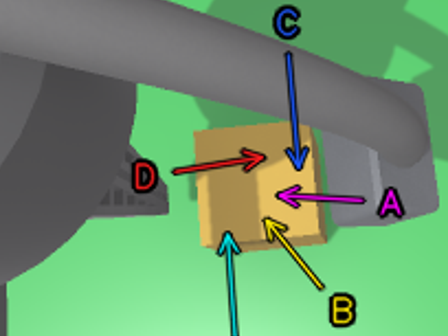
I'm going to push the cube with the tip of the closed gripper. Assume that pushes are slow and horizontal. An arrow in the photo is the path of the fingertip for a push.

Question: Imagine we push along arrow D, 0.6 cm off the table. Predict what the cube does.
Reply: It slides, and turns clockwise by about 20° (seen from above).
